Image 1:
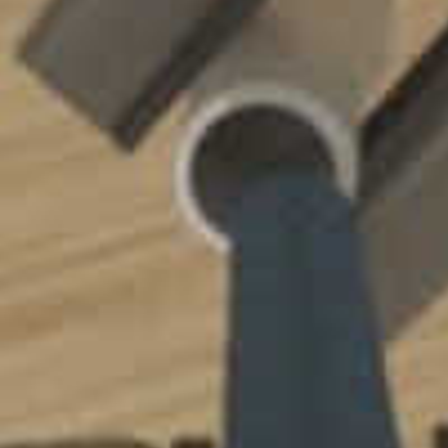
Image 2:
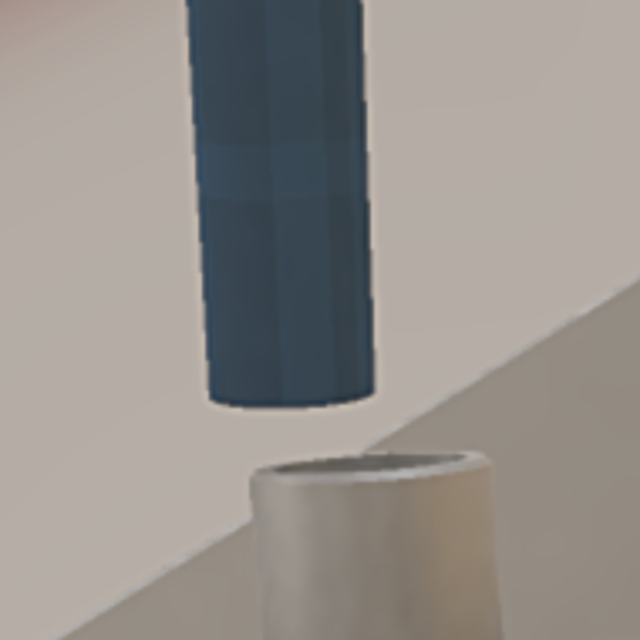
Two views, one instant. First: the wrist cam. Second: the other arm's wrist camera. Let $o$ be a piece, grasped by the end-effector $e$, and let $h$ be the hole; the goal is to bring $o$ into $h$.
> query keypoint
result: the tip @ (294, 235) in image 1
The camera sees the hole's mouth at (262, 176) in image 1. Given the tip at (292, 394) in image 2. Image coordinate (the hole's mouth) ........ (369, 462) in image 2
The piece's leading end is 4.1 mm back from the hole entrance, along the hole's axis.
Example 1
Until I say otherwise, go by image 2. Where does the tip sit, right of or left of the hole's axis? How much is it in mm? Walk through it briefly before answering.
Tip at (292, 394), hole at (369, 462)
Gap along the axis ≈ 4.1 mm
Pushed straight in, it lands at (297, 466)
Its miss has a component of 71.9 px left
Scale that way ≈ 17.71 px/mm
Offset = 71.9 / 17.71 = 4.1 mm
Answer: left, 4.1 mm
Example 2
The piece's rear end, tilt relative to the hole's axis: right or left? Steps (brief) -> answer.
Tip at (292, 394)
10 mm back along its center line: (284, 212)
If it were straight, that would be at (278, 211)
The difference has a component of 6.1 px right
At about 18.14 px/mm, that's 6.1 / 18.14 = 0.3 mm
Its rear end leans asin(0.3 / 10) = 2° that way, so its tip points left
Answer: right
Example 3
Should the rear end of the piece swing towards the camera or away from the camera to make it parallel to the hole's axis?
away
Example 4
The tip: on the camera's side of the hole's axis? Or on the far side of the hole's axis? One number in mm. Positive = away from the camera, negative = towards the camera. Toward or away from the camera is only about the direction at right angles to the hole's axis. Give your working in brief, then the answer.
Image 2: tip at (292, 394), hole at (369, 462)
Image 1: tip at (294, 235), hole at (262, 176)
Let g be the gap along the axis, d the offset away from image 2's camera, and s the offset to the right in image 2
s ≈ -4.1 mm
In image 2 it looks 4.1 mm out along the axis: 1.0 g + 0.08 d = 4.1
In image 1 it looks 3.8 mm out along the axis: 0.25 g + 0.85 d - 0.46 s = 3.8
Solving: g = 4.0 mm, d = 1.1 mm
Answer: +1.1
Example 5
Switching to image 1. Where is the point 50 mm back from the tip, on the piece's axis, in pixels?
(304, 369)
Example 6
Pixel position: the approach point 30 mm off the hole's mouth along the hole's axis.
(242, 291)
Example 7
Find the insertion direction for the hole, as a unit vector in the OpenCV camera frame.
[0.02, -0.39, 0.92]
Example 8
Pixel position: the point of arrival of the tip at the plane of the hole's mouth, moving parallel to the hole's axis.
(296, 221)
